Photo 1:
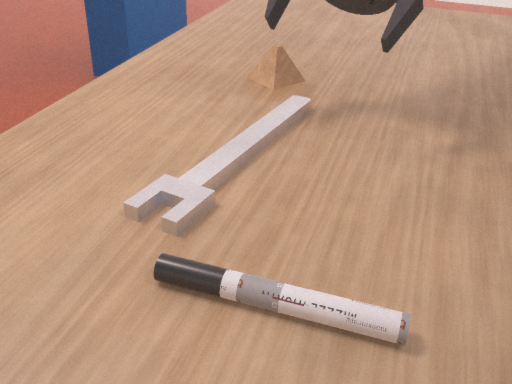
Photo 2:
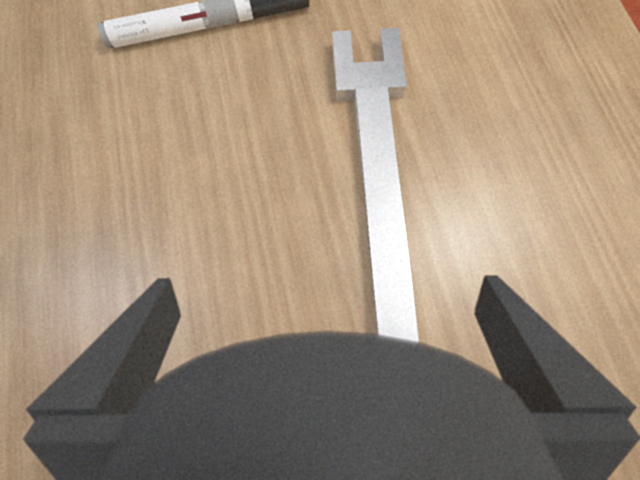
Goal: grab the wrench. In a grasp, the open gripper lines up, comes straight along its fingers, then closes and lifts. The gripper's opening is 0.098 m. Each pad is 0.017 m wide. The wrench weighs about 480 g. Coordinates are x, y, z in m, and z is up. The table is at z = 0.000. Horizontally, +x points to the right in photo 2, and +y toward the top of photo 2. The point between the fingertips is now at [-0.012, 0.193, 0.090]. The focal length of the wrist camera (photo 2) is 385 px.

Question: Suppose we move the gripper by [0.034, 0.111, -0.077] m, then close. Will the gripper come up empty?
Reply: No

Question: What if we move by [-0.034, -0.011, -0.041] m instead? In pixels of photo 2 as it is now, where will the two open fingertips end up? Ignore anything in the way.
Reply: [131, 337] and [363, 335]

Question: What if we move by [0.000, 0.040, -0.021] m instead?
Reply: [205, 205] and [447, 202]

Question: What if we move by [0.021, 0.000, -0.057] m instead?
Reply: [267, 313] and [478, 311]

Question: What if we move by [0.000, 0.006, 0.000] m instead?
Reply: [177, 277] and [477, 275]
